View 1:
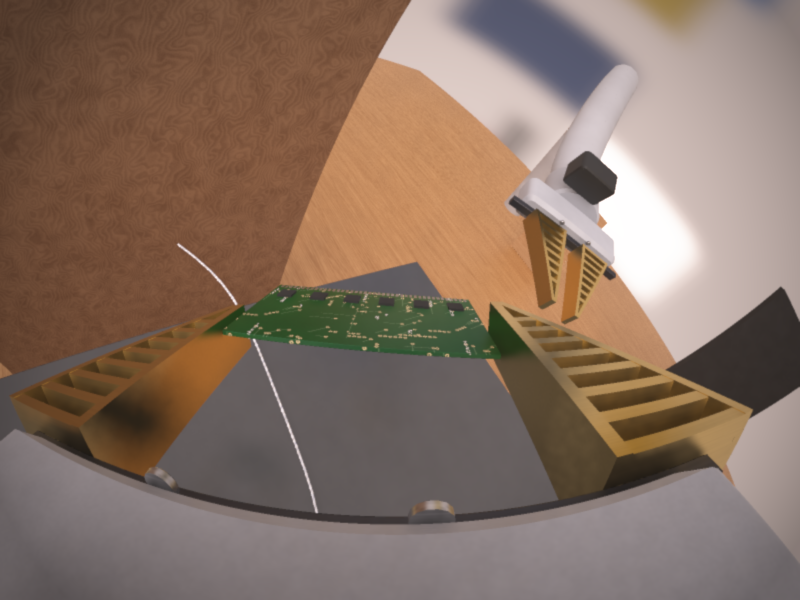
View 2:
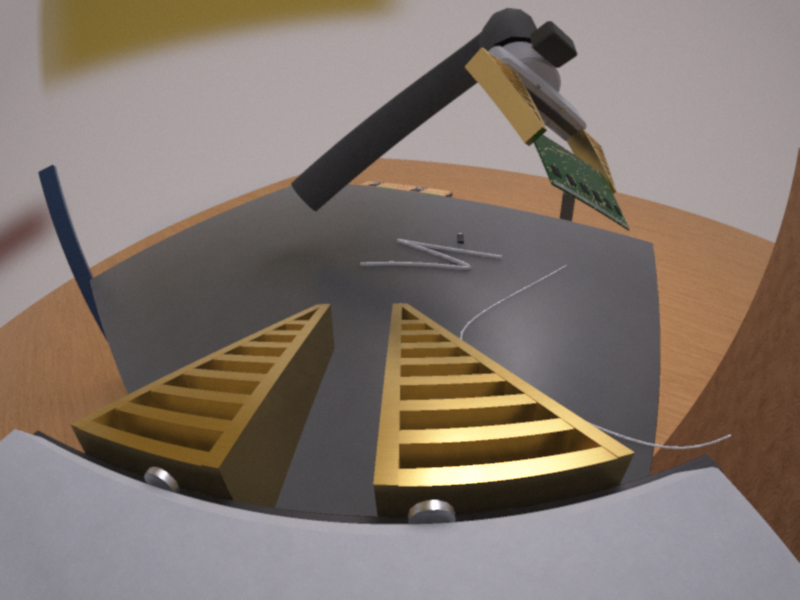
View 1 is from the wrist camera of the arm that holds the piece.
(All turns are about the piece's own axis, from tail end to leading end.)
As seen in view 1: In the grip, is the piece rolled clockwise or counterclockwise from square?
clockwise

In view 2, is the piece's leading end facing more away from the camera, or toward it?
toward
